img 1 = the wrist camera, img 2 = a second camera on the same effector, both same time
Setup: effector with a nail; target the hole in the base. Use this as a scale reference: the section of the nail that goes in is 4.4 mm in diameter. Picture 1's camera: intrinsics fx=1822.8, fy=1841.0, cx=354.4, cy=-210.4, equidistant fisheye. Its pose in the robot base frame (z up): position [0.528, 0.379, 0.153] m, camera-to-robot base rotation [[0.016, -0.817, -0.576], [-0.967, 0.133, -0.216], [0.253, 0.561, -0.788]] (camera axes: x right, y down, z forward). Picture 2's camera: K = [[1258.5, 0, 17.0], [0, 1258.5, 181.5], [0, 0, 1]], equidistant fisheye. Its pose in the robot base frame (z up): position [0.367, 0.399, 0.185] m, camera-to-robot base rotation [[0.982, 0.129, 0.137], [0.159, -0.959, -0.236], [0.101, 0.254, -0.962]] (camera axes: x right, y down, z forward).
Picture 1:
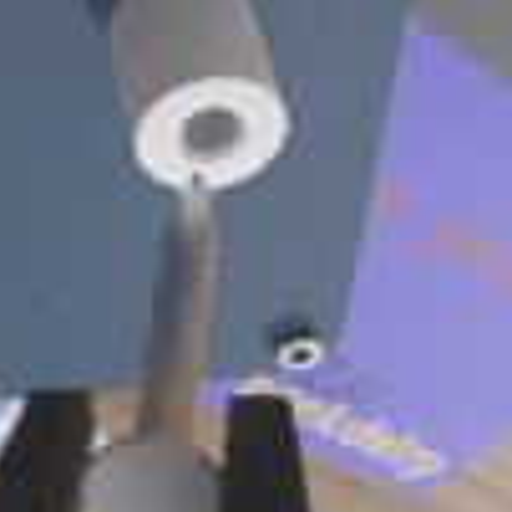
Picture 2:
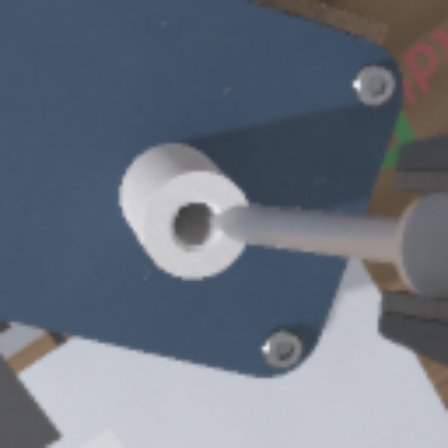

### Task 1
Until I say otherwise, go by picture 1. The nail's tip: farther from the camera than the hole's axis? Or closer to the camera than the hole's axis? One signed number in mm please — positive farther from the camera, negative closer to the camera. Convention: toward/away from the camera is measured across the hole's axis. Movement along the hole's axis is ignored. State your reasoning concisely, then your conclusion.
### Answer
Picture 1: tip at (198, 174), hole at (211, 135)
Picture 2: tip at (210, 219), hole at (197, 225)
Let g be the gap along the axis, d the offset away from picture 1's camera, and s the offset to the right in picture 1
s ≈ -2.1 mm
In picture 1 it looks 2.9 mm out along the axis: 0.73 g + 0.69 d + 0.01 s = 2.9
In picture 2 it looks 0.5 mm out along the axis: 0.37 g - 0.6 d + 0.71 s = 0.5
Solving: g = 4.5 mm, d = -0.5 mm
Answer: -0.5
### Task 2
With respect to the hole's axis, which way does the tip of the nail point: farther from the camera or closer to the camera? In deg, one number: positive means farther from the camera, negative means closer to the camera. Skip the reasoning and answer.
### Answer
+17
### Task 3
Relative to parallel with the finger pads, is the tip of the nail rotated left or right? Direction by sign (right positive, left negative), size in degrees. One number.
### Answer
0
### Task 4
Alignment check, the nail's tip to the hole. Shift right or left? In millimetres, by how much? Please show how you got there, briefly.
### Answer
Tip at (198, 174), hole at (211, 135)
Gap along the axis ≈ 4.5 mm
Pushed straight in, it lands at (188, 137)
Its miss has a component of 23.0 px left
Scale that way ≈ 11.19 px/mm
Offset = 23.0 / 11.19 = 2.1 mm
Answer: right, 2.1 mm
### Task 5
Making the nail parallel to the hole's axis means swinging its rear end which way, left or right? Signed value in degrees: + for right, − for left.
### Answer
+12
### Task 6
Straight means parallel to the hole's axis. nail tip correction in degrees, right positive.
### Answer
-12
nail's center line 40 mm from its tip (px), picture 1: (155, 482)
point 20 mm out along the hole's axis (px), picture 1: (260, 306)
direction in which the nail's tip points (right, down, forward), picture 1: [0.00, -0.35, 0.94]
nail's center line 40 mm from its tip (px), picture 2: (431, 244)
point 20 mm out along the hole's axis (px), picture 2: (240, 278)
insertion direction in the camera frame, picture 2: [-0.10, -0.25, 0.96]
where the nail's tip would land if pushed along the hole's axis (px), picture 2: (201, 209)
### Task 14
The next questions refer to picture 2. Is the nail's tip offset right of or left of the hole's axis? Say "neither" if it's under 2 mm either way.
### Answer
neither
